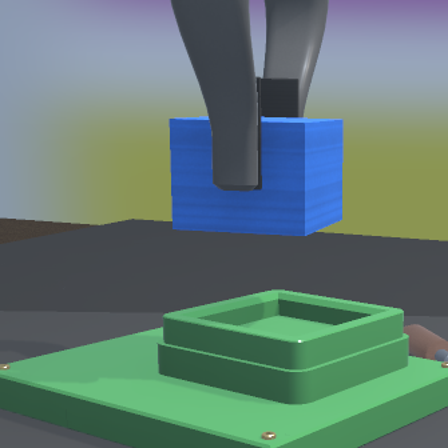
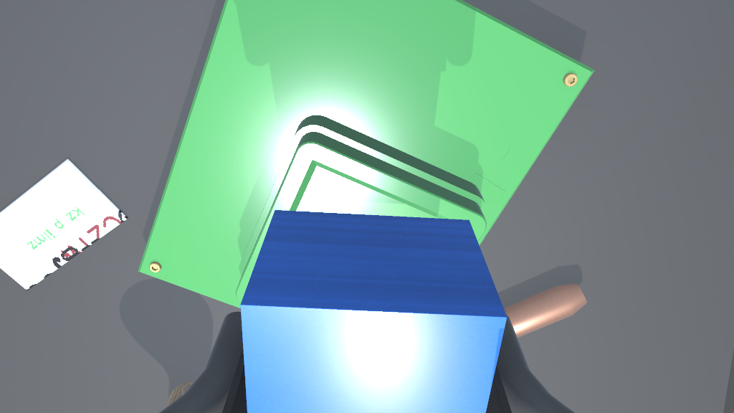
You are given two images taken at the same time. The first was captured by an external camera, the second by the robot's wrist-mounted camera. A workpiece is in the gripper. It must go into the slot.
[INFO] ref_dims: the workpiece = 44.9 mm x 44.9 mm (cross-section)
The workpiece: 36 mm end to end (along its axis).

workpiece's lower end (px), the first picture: (261, 224)
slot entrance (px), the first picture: (285, 312)
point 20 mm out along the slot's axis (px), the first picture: (285, 255)
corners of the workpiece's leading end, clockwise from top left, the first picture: (172, 229), (224, 214), (342, 219), (304, 236)
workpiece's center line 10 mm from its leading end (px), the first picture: (261, 195)
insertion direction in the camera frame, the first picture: [-0.02, 0.97, 0.22]
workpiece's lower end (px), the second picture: (366, 294)
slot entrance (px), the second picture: (356, 262)
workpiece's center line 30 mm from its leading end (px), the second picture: (366, 385)
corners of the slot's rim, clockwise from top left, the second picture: (316, 168), (460, 230), (391, 341), (259, 292)
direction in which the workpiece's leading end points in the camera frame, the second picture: [0.00, -0.44, 0.90]
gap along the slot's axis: 30 mm
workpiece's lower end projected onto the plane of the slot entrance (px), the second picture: (366, 236)
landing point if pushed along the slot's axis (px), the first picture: (262, 309)
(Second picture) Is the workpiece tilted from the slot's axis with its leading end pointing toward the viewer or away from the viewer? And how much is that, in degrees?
0 deg
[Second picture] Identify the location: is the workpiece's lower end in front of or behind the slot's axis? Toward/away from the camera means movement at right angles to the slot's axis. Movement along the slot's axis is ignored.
in front
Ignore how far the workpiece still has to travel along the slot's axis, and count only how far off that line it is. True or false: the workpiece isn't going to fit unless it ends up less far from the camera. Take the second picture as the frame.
False
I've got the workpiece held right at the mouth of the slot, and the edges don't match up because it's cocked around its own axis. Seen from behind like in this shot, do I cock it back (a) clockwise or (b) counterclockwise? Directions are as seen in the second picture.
a
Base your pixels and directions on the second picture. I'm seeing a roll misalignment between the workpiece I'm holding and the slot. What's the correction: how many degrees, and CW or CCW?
22° CW
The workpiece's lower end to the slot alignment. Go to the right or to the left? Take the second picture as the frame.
left
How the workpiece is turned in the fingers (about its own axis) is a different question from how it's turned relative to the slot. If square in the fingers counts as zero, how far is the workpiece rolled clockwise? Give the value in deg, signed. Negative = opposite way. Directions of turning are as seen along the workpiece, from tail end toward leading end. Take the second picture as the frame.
3
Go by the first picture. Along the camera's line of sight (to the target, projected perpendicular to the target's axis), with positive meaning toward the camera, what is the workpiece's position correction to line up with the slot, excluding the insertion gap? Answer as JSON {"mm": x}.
{"mm": 6}
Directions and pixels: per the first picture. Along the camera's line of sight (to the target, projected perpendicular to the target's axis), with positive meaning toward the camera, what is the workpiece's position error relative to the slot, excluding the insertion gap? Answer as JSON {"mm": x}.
{"mm": -6}
